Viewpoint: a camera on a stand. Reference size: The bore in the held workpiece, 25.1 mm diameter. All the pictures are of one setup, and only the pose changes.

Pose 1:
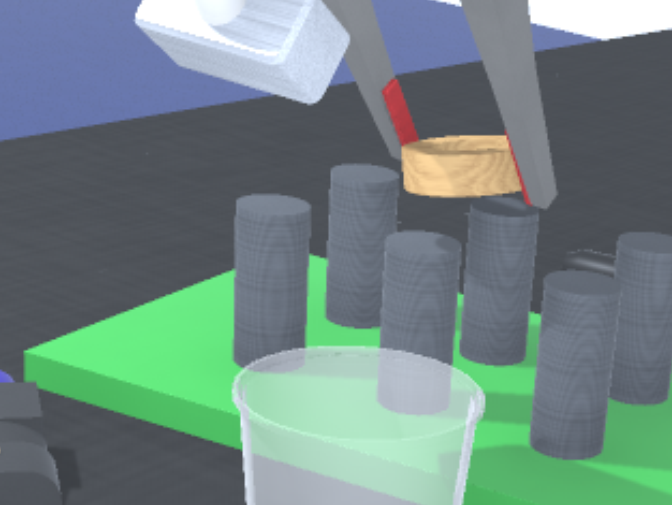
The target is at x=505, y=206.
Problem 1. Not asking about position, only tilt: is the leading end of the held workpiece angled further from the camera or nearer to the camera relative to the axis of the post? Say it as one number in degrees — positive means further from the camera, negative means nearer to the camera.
-6
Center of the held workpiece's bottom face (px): x=471, y=185

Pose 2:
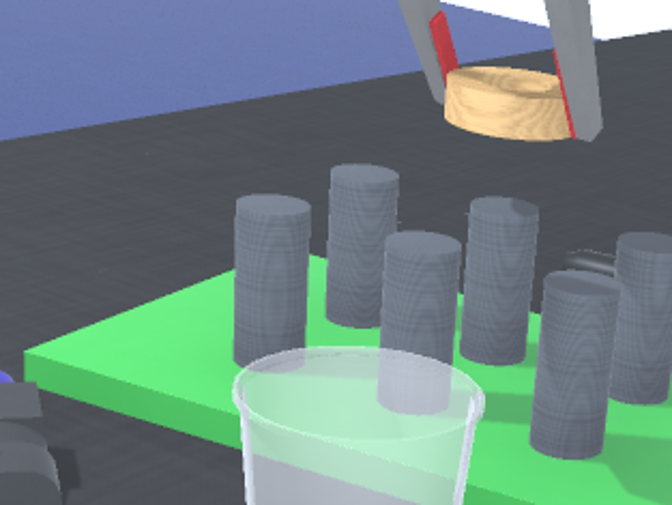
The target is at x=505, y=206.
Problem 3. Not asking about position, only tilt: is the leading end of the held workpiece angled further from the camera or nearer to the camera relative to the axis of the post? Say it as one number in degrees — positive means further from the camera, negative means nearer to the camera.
0
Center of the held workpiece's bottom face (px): x=512, y=123

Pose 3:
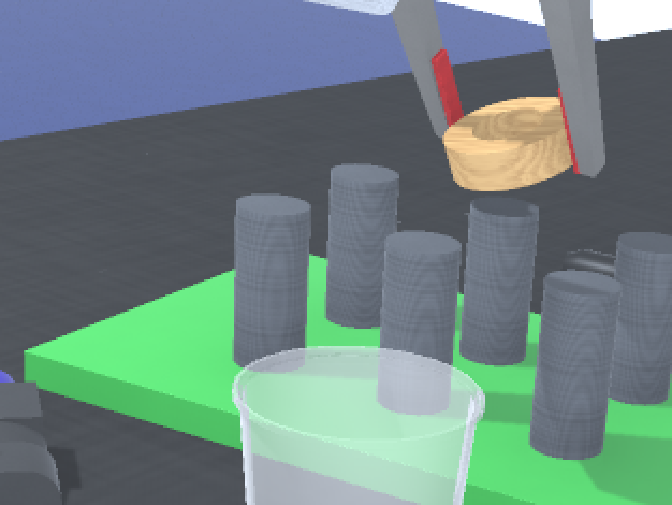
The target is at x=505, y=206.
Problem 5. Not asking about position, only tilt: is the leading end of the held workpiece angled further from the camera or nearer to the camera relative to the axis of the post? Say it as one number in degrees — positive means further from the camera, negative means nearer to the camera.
9
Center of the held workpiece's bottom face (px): x=518, y=161

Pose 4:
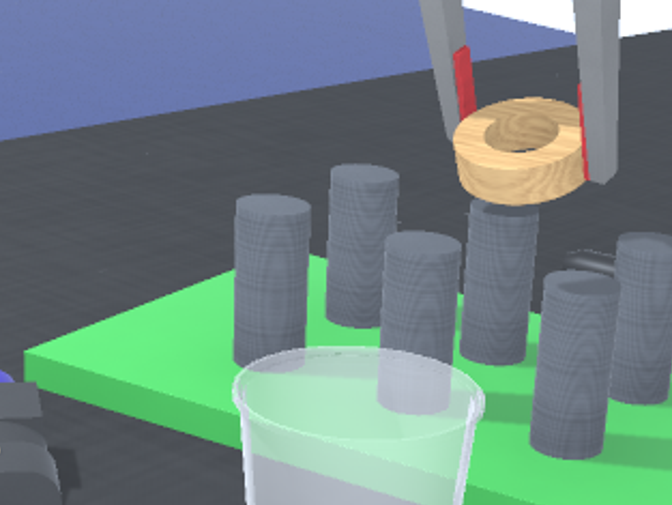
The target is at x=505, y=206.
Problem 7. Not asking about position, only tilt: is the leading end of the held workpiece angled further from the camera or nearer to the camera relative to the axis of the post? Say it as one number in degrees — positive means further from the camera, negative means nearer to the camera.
17
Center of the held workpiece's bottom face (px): x=526, y=168

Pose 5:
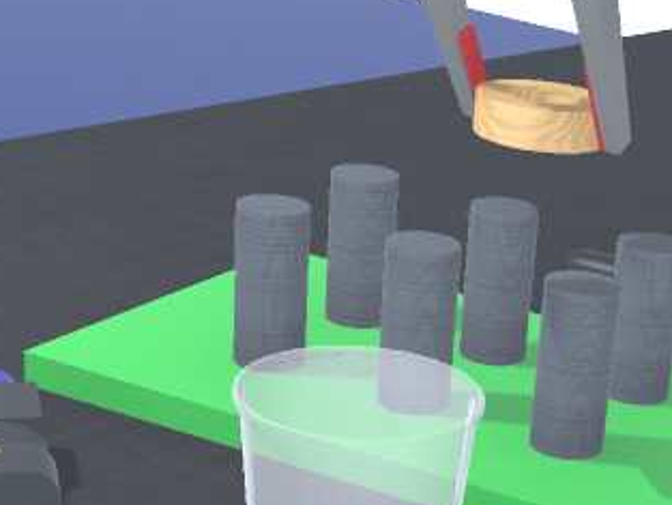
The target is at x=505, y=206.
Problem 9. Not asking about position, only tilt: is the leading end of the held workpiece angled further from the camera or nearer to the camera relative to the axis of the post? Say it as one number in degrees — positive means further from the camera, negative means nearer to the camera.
0
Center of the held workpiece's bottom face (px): x=540, y=135

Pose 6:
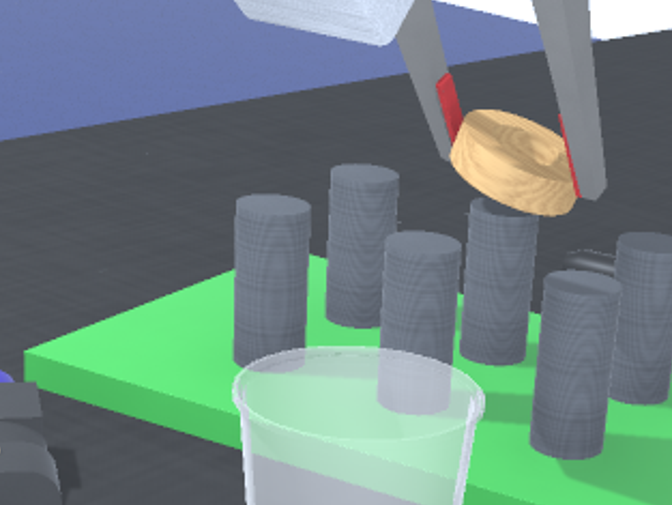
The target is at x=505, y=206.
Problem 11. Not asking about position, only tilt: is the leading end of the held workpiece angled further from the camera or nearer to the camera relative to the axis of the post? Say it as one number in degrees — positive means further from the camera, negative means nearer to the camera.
9
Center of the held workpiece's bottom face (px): x=512, y=179

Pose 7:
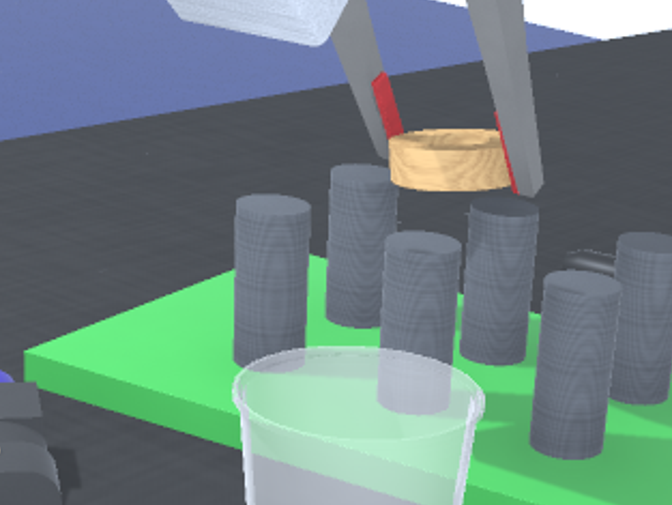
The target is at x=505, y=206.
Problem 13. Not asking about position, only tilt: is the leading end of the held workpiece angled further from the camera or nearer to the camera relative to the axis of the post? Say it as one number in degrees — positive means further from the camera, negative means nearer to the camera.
-4
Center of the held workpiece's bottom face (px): x=457, y=178

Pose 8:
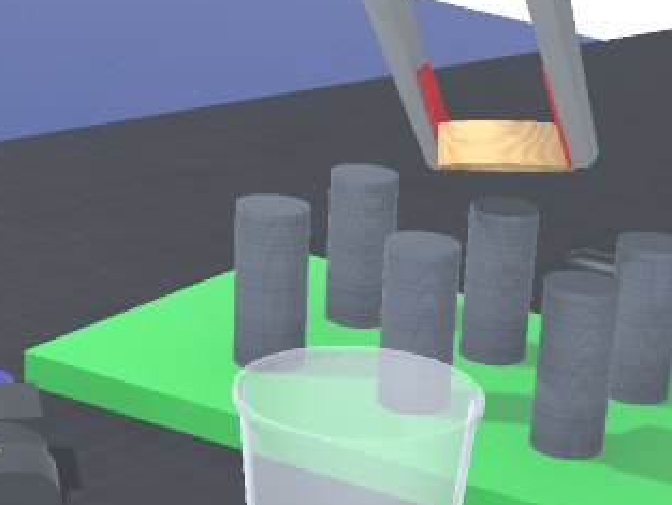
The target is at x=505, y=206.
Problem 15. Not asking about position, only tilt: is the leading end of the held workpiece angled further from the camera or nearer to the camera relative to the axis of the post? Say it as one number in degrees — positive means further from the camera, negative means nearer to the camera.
-18
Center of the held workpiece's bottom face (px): x=507, y=168
